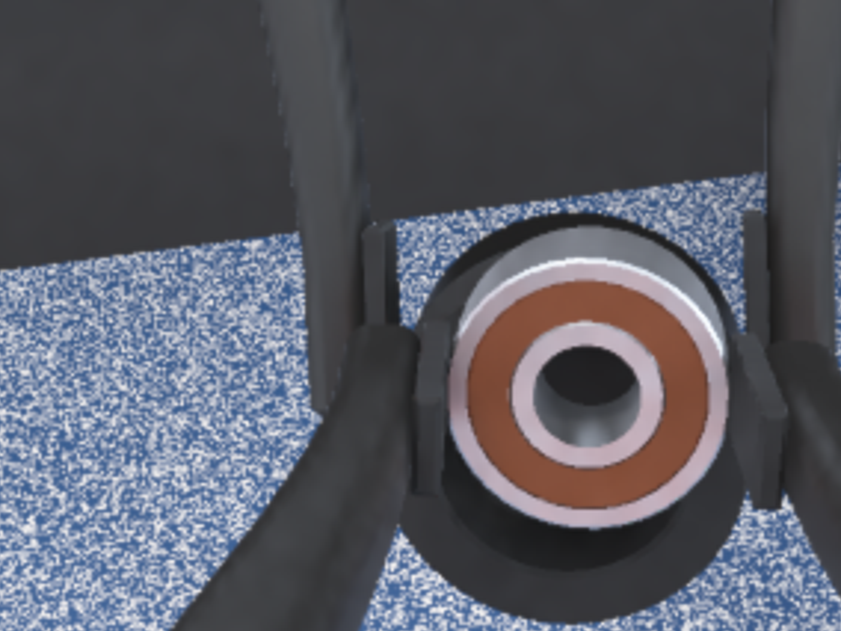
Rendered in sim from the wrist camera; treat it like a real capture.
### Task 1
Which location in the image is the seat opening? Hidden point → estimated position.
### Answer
[561, 456]
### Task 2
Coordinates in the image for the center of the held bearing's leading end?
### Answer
[590, 357]
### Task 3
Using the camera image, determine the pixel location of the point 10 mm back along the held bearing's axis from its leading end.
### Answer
[587, 395]
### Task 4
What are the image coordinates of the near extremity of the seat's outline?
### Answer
[583, 337]
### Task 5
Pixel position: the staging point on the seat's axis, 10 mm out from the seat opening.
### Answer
[553, 498]
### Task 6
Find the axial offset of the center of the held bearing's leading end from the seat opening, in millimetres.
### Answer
7.7
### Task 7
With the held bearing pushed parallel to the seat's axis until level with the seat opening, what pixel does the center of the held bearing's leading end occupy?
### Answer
[595, 329]
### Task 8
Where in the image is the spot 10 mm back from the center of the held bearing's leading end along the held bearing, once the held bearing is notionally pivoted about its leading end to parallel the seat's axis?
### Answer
[583, 397]
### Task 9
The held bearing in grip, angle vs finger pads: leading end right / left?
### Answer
Right
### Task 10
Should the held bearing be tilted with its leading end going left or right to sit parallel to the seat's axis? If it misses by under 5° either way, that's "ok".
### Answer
ok
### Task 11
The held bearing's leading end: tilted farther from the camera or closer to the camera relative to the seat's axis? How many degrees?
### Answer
1° farther
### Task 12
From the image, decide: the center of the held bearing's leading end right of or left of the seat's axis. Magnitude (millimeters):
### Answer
1.0 mm right
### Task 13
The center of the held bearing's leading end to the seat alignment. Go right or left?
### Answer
Left
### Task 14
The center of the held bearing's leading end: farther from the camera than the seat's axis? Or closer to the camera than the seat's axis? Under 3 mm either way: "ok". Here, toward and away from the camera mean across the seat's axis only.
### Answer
Closer
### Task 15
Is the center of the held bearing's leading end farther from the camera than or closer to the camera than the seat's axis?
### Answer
Closer
